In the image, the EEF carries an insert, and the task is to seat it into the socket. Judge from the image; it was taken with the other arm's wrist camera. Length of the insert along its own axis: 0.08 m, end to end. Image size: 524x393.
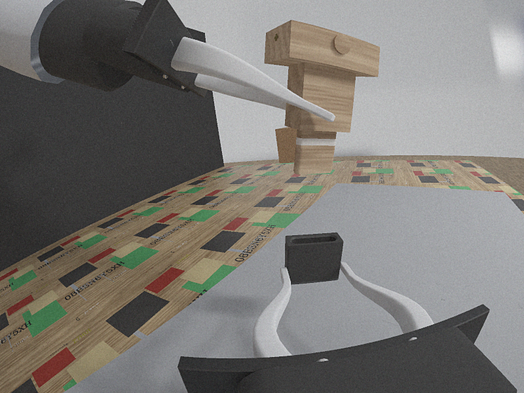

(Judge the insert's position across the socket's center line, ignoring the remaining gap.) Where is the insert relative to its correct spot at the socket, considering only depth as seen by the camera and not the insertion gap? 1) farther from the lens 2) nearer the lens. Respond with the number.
1
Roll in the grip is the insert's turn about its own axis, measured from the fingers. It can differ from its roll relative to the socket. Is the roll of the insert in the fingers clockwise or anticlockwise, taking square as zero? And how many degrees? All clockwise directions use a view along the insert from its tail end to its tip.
anticlockwise, 19 deg
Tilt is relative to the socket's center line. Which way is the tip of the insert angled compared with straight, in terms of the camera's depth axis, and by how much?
Away from the camera, 4°
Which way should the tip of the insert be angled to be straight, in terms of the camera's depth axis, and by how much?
Toward the camera, 4°
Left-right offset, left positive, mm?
2.4 mm
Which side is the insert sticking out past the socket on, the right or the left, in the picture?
left
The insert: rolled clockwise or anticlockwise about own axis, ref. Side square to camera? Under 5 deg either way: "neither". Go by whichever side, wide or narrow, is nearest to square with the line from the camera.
anticlockwise
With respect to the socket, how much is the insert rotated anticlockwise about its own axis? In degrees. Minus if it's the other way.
+19
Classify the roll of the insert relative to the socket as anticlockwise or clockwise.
anticlockwise
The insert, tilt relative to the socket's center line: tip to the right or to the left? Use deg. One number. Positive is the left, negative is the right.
+6
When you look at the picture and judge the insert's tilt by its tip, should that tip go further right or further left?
The tip should go further right.
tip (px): [313, 172]
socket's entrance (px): [314, 238]
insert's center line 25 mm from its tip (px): [317, 130]
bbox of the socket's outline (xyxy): [291, 235, 336, 242]
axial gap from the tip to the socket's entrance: 39.5 mm
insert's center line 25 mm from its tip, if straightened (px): [313, 130]
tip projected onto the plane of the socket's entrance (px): [310, 232]
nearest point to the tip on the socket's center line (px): [317, 175]
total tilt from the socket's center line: 7 deg
